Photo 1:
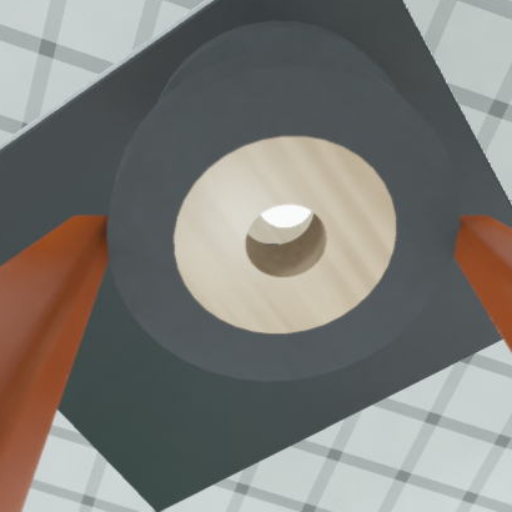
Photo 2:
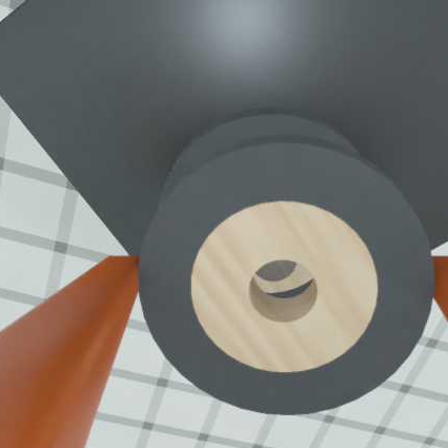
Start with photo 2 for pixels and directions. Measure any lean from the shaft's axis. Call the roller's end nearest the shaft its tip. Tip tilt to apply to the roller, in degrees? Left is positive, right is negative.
+3.9°
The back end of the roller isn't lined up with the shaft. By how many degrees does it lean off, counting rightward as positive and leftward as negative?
-3.9°
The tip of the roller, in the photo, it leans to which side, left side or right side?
right
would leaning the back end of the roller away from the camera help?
yes
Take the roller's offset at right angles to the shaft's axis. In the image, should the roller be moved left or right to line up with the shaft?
Left
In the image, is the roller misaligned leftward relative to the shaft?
No
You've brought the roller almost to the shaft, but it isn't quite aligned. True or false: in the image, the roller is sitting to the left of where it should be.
False
